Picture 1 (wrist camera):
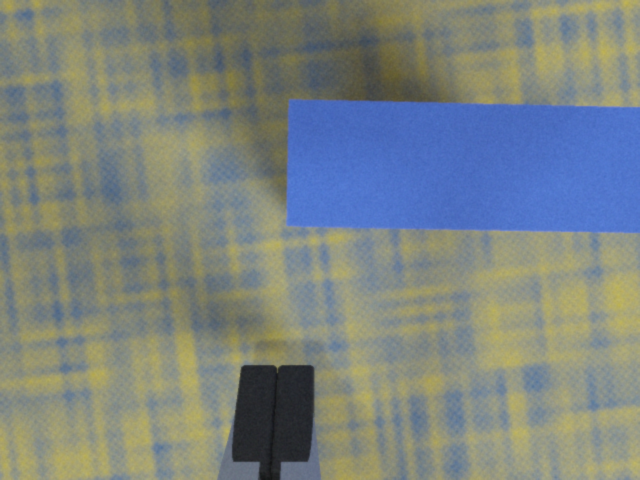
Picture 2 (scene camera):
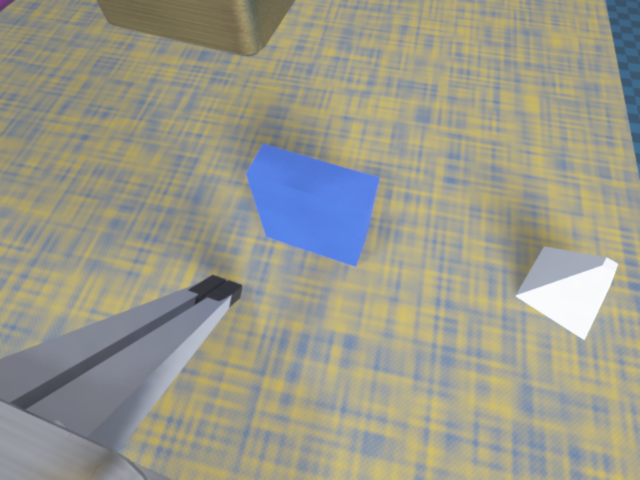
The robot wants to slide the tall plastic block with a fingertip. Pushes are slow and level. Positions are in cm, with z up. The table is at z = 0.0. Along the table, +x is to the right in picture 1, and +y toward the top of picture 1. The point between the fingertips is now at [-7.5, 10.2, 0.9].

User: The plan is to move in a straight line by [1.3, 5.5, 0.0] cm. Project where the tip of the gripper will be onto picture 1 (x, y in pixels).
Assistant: [328, 163]

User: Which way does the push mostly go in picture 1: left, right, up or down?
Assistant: up

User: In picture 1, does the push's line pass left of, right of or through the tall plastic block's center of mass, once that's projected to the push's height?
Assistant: Left of it

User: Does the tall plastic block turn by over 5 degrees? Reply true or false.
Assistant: true

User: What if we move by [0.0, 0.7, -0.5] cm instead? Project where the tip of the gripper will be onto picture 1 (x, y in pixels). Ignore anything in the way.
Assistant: [279, 344]

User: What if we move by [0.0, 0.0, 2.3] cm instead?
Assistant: [269, 407]

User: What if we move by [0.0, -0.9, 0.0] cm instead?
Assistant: [278, 408]
